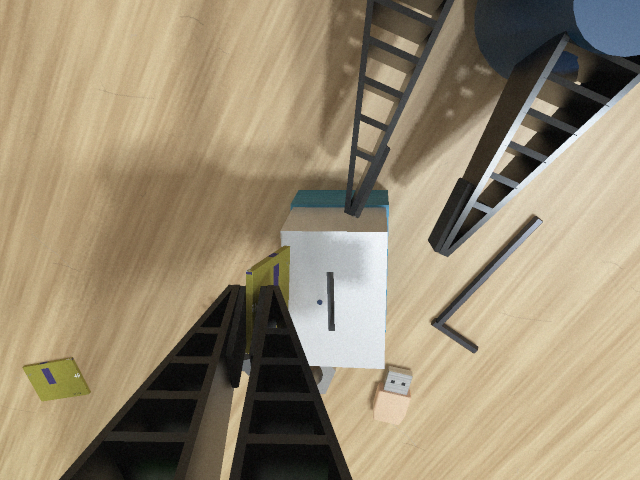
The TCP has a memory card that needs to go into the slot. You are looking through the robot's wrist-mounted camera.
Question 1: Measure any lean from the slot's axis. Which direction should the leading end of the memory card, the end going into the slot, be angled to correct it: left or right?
left

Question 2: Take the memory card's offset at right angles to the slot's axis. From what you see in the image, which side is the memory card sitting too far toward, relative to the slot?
The left

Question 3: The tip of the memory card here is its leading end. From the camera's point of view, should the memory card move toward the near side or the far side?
Toward the far side.

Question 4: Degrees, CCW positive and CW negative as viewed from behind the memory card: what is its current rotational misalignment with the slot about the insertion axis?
-2°

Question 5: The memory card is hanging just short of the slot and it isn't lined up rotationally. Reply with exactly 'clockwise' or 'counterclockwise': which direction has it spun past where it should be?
clockwise

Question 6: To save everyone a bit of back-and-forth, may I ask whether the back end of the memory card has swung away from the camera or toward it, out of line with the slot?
Toward
